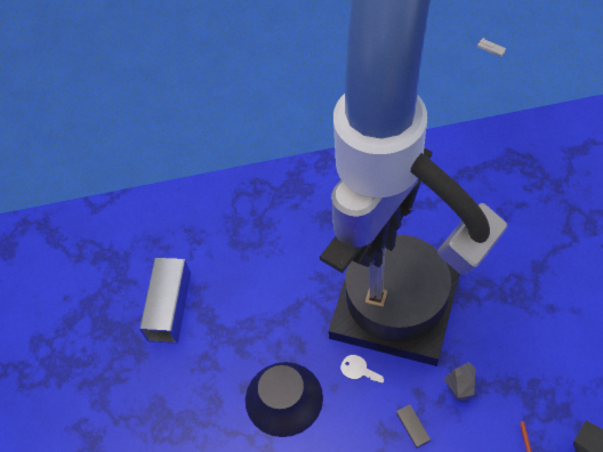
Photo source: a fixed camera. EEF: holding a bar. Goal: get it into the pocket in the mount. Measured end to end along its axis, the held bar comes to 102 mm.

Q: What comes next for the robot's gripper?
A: It's lined up and straight, so guide it straight in.

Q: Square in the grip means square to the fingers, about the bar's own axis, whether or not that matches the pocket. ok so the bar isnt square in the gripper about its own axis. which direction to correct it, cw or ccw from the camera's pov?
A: cw

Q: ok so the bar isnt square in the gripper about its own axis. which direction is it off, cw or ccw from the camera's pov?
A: ccw

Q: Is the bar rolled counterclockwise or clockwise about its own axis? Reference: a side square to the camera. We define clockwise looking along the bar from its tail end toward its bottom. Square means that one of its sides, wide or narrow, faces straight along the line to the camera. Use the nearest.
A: Clockwise

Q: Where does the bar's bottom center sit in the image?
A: [376, 293]

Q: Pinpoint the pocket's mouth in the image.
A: [376, 296]

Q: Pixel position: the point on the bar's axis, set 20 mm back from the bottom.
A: [376, 283]

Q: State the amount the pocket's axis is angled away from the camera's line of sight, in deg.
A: 26 degrees

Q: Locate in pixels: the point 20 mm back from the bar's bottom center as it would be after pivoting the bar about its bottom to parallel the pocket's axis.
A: [376, 283]

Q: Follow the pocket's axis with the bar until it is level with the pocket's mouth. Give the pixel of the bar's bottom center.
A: [376, 296]
